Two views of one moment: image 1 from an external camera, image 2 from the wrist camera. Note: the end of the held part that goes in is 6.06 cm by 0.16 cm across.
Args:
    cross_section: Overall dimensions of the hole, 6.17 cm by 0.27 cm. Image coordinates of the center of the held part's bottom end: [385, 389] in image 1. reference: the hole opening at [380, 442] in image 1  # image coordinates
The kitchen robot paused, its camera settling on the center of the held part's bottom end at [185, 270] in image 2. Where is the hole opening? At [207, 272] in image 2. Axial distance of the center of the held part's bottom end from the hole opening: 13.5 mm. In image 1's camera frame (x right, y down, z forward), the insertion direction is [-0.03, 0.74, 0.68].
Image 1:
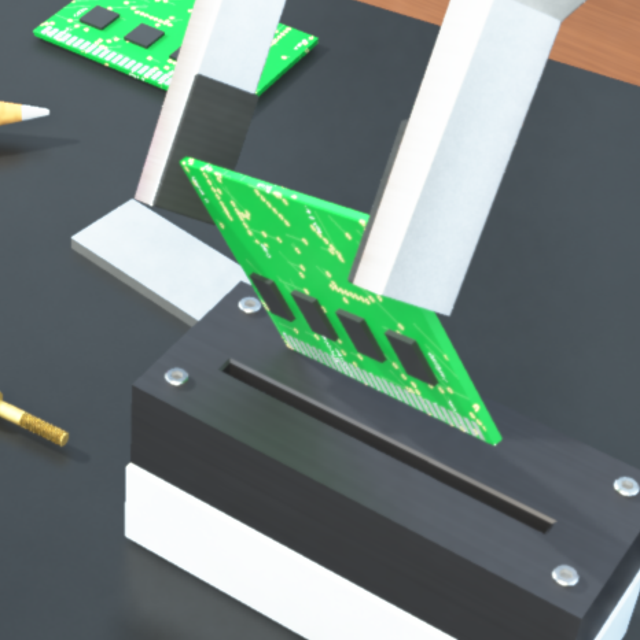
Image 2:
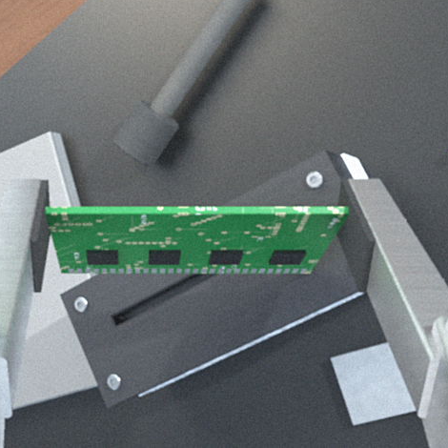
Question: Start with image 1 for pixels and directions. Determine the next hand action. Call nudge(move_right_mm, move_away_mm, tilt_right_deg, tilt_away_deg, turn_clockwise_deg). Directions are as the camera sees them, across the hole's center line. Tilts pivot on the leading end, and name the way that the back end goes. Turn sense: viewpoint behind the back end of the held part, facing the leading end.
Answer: nudge(0.5, 1.3, 32, -7, -22)
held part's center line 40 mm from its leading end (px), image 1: [273, 190]
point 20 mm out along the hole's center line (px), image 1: [394, 355]
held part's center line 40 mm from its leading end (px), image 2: [197, 211]
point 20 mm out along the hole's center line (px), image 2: [177, 277]
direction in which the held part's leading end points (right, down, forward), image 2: [0.00, 0.39, 0.92]
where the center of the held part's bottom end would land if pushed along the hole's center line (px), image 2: [205, 268]
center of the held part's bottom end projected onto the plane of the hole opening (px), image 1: [376, 447]

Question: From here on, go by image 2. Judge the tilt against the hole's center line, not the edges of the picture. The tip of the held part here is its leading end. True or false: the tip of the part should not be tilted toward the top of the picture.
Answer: False

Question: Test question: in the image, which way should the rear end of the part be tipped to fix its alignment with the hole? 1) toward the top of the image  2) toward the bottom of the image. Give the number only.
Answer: 2

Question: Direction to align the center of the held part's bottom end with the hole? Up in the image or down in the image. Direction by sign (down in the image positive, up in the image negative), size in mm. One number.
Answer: +1

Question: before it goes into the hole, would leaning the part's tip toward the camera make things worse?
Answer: no

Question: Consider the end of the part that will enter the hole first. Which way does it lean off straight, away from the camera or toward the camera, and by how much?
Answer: Away from the camera, 28.5°
